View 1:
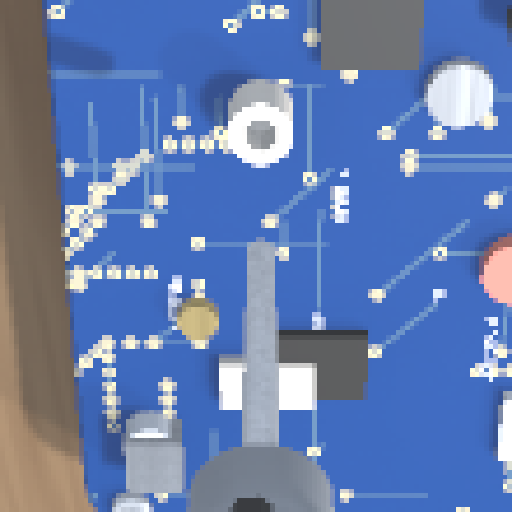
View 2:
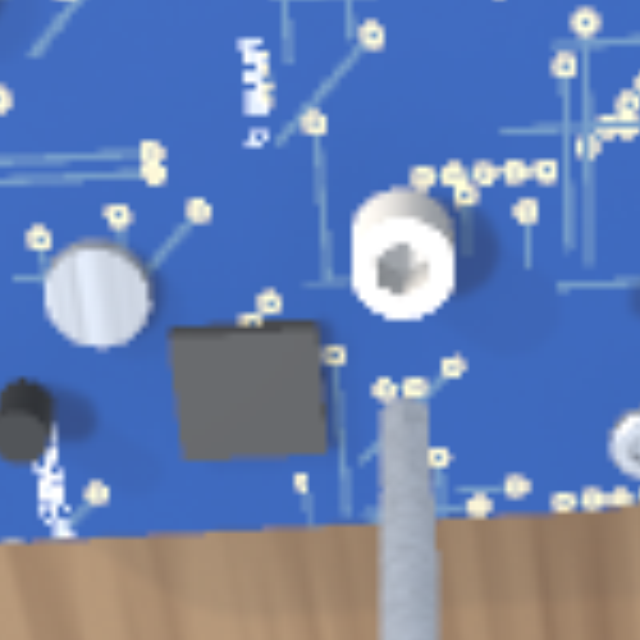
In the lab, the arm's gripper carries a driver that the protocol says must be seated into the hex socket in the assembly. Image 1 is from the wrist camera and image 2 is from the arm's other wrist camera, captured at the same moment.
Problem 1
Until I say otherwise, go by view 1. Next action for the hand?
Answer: It's lined up and straight, so push it straight in.
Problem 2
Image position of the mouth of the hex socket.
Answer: (260, 135)
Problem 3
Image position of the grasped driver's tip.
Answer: (260, 251)
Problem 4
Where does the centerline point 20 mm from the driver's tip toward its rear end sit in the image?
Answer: (260, 386)
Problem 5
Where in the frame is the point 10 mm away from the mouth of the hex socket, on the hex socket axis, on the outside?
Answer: (261, 192)
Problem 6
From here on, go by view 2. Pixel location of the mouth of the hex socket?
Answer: (402, 269)
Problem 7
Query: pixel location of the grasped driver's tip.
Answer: (405, 417)
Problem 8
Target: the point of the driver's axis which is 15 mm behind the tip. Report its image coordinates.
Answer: (408, 551)
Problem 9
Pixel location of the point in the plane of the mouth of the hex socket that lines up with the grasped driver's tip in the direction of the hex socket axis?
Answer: (403, 269)
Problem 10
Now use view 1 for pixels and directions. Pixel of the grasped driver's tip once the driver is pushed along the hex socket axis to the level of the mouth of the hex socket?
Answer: (260, 135)
